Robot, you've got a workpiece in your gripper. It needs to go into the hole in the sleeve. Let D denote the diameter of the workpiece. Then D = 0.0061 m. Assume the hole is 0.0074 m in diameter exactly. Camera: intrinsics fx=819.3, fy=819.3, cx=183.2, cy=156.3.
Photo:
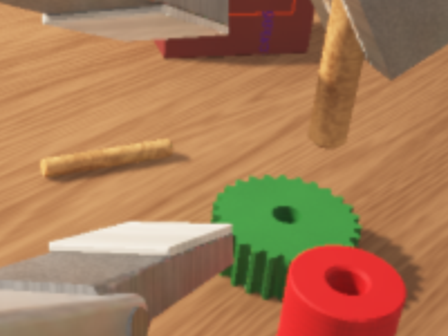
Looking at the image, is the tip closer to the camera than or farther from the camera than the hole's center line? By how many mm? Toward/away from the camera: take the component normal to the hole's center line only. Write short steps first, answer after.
Tip at (326, 141), hole at (347, 279)
Gap along the axis ≈ 30.0 mm
Pushed straight in, it lands at (297, 286)
Its miss has a component of 17.8 px closer to the camera
Scale that way ≈ 3.44 px/mm
Offset = 17.8 / 3.44 = 5.2 mm
So: 5.2 mm closer
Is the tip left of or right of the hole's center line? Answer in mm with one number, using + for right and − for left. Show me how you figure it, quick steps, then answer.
Tip at (326, 141), hole at (347, 279)
Gap along the axis ≈ 30.0 mm
Pushed straight in, it lands at (297, 286)
Its miss has a component of 47.5 px left
Scale that way ≈ 5.64 px/mm
Offset = 47.5 / 5.64 = 8.4 mm
So: -8.4
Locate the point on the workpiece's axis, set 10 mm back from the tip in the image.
(337, 85)
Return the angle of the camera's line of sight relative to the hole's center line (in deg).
52
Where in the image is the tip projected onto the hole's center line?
(381, 137)
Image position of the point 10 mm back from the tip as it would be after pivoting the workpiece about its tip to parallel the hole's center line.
(337, 85)
